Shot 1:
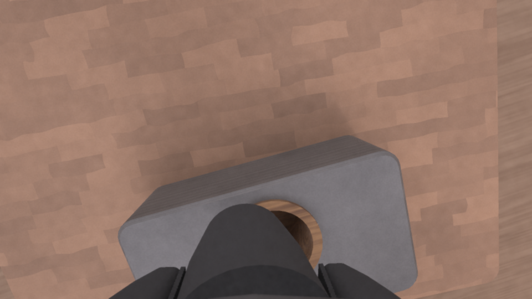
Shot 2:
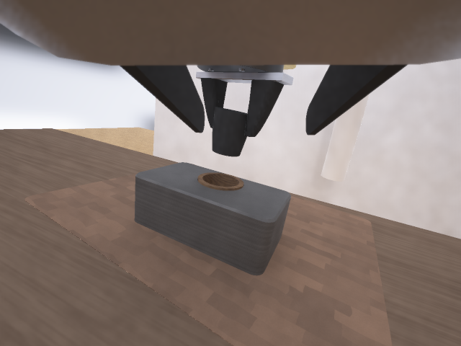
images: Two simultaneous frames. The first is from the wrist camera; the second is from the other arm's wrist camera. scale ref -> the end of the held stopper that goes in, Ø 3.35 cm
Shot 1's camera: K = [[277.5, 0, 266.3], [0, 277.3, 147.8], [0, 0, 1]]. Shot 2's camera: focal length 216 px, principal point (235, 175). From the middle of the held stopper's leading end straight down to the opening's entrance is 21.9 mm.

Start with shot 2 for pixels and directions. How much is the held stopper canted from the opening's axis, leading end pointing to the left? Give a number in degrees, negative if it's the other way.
+3
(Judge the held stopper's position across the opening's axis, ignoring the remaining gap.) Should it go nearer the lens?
Yes
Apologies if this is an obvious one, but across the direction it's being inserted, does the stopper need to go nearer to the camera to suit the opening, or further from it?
nearer
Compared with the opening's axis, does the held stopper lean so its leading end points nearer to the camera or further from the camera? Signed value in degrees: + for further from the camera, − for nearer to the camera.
+2
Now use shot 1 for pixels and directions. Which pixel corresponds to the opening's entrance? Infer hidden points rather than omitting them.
(274, 246)
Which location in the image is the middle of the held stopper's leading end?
(244, 241)
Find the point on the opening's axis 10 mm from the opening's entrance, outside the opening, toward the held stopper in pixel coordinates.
(276, 260)
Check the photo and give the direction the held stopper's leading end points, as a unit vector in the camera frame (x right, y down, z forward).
[-0.13, -0.20, 0.97]
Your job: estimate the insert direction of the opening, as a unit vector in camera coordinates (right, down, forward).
[-0.07, -0.21, 0.98]
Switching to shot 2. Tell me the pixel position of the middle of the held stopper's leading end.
(226, 152)
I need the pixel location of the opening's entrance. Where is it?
(221, 179)
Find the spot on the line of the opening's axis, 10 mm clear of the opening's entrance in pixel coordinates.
(222, 169)
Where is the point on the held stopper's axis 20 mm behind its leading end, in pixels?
(230, 131)
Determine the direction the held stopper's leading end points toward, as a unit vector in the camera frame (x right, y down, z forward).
[-0.20, 0.92, 0.33]
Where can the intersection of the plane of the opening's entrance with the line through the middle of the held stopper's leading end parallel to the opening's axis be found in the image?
(223, 173)
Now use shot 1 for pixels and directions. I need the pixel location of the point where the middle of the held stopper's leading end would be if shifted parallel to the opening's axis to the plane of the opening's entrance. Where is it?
(245, 213)
